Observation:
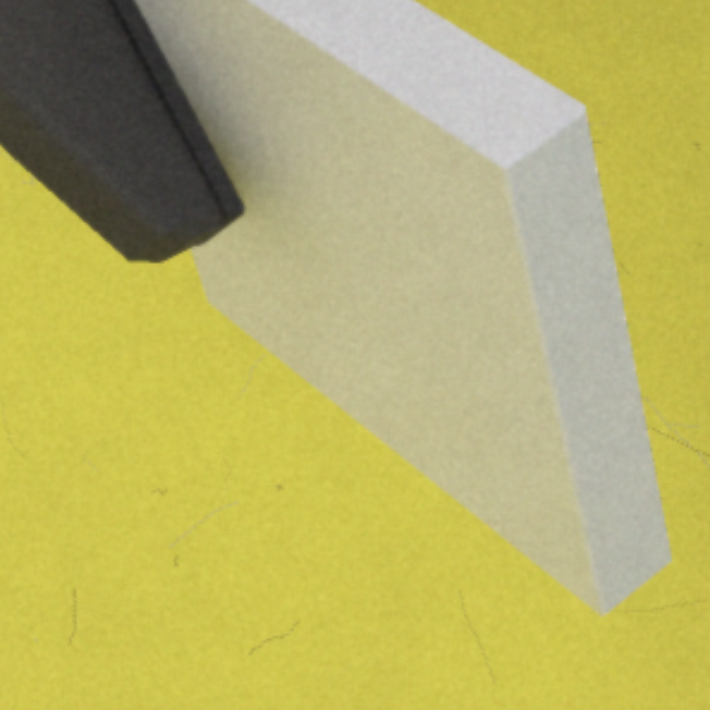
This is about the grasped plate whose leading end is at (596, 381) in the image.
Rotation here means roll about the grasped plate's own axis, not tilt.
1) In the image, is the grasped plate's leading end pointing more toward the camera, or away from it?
Toward
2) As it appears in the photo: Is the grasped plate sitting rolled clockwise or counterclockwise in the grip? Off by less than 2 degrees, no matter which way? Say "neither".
Counterclockwise
